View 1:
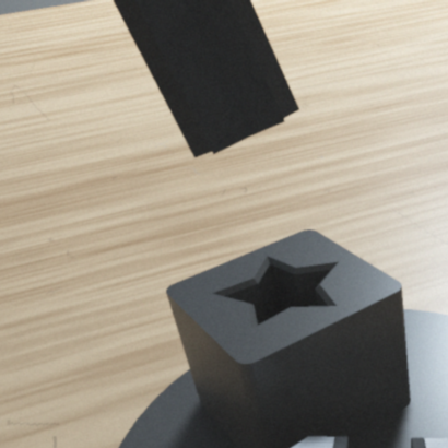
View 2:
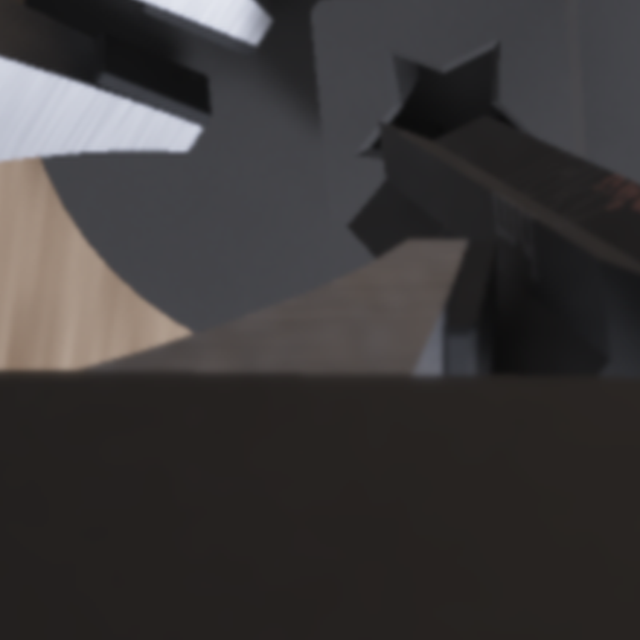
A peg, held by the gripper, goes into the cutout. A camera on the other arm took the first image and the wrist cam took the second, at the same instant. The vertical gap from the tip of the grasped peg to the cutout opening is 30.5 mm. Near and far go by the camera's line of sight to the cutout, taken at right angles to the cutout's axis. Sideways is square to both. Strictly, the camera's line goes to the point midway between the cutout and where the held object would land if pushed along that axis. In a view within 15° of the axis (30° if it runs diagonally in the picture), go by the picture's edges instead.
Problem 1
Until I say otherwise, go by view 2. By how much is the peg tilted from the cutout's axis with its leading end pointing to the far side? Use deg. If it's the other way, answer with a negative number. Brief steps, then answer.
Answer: Leading end at (433, 191)
50 mm back along its center line: (553, 279)
If it were straight, that would be at (358, 373)
The difference has a component of 145.4 px to the near side
At about 10.76 px/mm, that's 145.4 / 10.76 = 13.5 mm
Its tail end leans asin(13.5 / 50) = 16° that way, so its leading end points to the far side
Answer: 16
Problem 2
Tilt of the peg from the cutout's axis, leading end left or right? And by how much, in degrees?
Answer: left, 14°
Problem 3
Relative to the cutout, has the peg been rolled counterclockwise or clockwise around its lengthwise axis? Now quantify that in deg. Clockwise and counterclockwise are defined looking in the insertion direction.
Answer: clockwise, 4°
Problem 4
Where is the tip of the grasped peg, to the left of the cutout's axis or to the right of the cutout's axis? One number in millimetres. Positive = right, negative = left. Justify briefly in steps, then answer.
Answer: Leading end at (433, 191), cutout at (446, 120)
Gap along the axis ≈ 30.5 mm
Pushed straight in, it lands at (462, 122)
Its miss has a component of 15.2 px right
Scale that way ≈ 7.3 px/mm
Offset = 15.2 / 7.3 = 2.1 mm
Answer: 2.1
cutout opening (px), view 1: (281, 287)
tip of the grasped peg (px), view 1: (248, 134)
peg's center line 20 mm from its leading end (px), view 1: (192, 19)
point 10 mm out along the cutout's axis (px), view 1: (272, 243)
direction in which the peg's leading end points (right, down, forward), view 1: [0.39, 0.84, 0.37]
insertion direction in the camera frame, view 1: [0.08, 0.81, 0.59]
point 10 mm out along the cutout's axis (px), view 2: (437, 141)
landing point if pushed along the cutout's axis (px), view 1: (277, 282)
